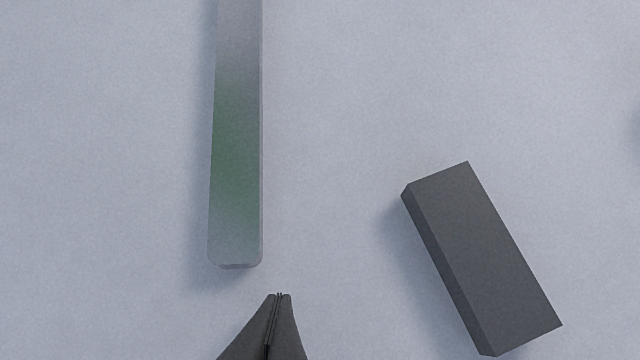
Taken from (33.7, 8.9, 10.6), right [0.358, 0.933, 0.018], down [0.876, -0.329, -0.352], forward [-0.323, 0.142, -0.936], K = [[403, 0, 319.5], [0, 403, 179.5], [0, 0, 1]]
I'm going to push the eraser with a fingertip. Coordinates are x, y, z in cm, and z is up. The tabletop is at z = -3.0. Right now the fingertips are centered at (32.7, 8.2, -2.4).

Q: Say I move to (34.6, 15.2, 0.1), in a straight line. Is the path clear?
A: Yes.

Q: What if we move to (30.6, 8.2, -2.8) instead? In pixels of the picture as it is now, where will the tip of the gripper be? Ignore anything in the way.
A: (259, 246)
